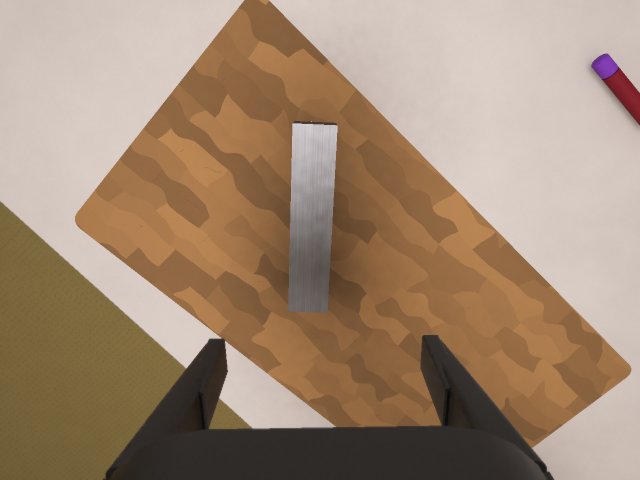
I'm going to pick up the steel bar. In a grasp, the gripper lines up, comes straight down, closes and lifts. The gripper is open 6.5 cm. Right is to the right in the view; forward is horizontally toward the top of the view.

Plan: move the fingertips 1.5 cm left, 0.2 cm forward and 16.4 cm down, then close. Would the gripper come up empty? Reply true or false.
false

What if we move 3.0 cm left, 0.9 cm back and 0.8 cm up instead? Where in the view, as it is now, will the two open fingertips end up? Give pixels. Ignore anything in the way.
(129, 392) and (330, 389)

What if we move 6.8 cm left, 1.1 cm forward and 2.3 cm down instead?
(56, 296) and (229, 293)

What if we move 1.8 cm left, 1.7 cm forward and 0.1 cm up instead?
(166, 311) and (368, 307)

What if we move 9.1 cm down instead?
(260, 260) and (383, 258)

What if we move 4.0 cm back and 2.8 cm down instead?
(245, 400) and (399, 398)

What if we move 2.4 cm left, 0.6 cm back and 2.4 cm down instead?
(178, 333) and (344, 330)
